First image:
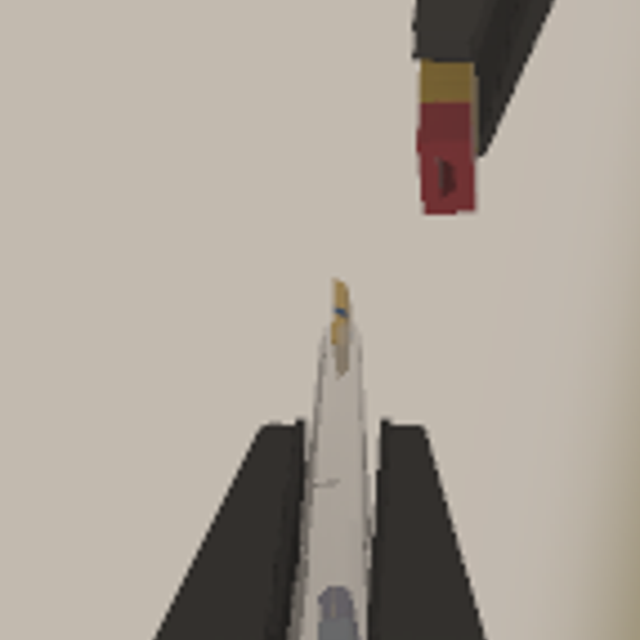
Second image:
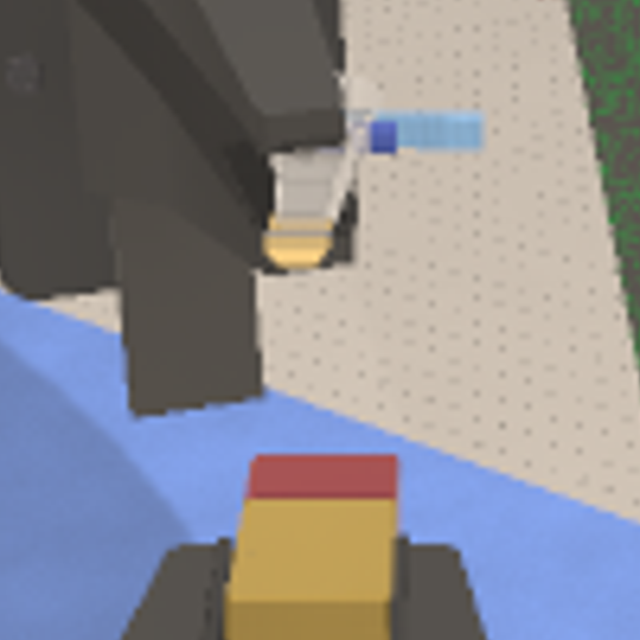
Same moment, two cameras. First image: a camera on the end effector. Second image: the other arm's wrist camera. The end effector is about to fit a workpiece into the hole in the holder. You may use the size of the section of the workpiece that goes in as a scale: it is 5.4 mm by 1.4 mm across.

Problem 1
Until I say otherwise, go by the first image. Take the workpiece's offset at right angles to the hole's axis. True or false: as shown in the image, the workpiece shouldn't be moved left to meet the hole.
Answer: True
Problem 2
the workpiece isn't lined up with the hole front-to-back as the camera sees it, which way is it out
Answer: forward, toward the camera
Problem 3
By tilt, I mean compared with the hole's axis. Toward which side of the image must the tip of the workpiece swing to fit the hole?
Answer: Right
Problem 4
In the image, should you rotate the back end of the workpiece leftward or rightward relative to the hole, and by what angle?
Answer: Leftward, 2°
